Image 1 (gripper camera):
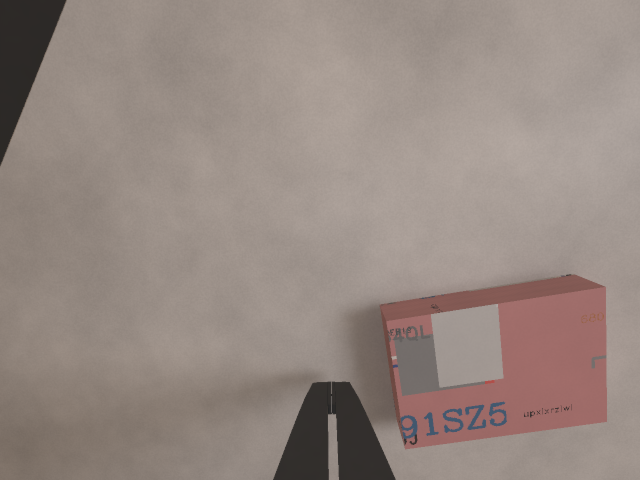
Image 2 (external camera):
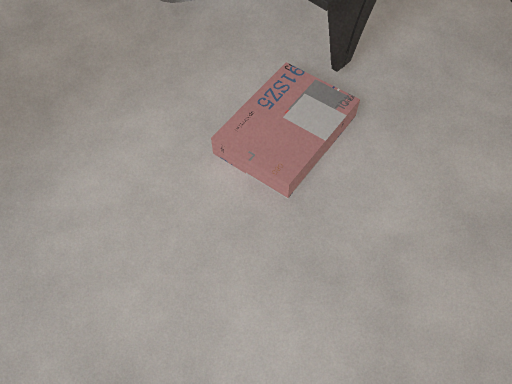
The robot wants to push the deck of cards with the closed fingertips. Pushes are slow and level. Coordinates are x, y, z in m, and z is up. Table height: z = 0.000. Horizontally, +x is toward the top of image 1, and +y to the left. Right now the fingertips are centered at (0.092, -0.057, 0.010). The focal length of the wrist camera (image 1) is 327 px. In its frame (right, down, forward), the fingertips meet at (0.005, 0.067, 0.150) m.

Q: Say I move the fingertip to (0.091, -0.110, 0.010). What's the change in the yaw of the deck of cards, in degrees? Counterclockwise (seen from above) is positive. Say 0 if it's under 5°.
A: 11
